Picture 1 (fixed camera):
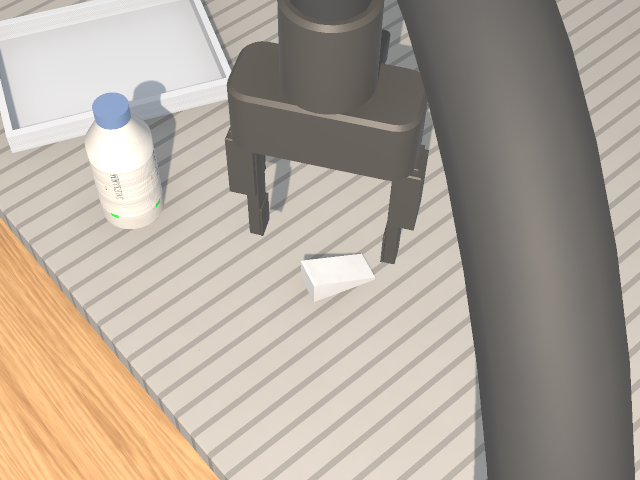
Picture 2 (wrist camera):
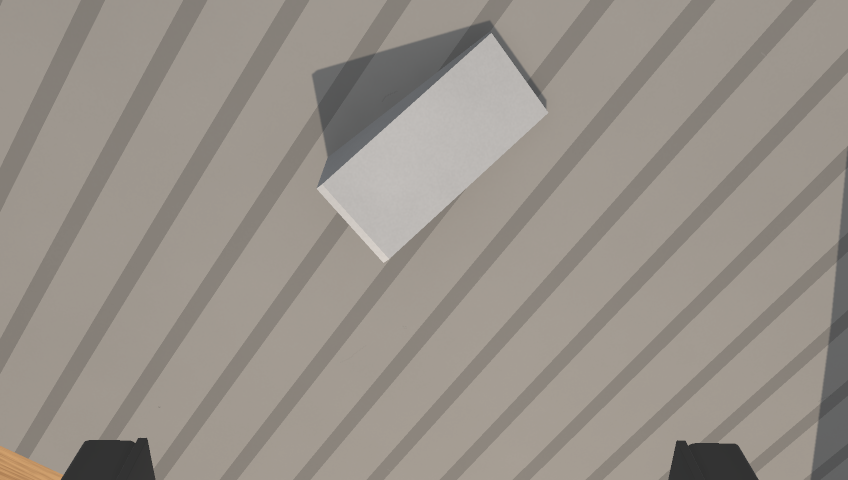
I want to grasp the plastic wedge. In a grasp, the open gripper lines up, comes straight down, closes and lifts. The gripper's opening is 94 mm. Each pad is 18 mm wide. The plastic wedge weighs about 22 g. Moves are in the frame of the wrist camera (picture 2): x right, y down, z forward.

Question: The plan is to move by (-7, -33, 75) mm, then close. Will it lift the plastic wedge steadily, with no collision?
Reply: No

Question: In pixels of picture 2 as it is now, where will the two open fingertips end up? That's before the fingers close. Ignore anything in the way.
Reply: (229, 276) and (554, 278)

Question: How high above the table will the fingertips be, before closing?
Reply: 21 mm

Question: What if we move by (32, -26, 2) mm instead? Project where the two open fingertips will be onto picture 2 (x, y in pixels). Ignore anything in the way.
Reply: (330, 329) and (831, 333)

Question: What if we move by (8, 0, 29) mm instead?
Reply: (242, 431) and (659, 433)

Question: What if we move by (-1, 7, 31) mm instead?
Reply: (203, 461) and (615, 463)
